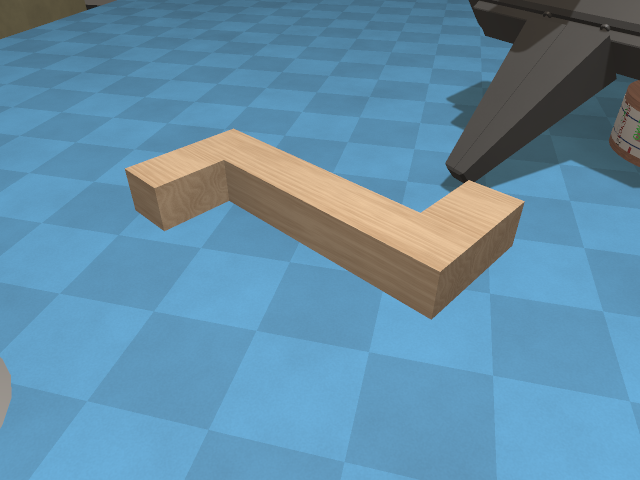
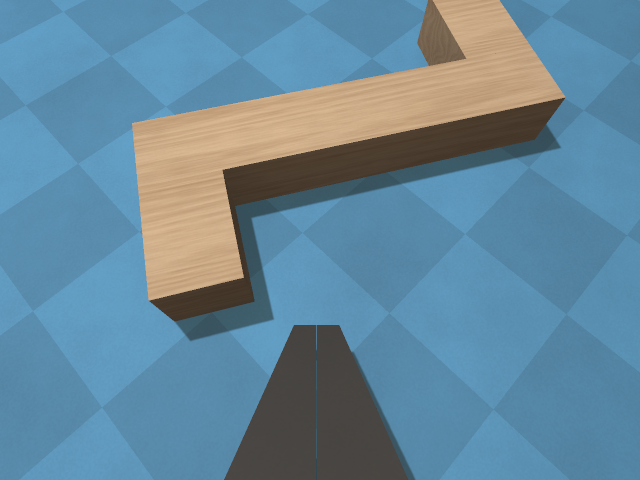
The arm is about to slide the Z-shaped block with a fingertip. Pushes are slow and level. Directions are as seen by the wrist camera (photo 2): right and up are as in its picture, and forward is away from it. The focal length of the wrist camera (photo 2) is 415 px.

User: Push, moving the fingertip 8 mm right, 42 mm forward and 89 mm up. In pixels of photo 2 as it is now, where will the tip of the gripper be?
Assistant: [335, 99]

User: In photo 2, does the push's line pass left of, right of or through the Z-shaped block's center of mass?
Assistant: Left of it

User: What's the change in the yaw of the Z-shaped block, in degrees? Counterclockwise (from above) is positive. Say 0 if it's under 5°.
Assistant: -15
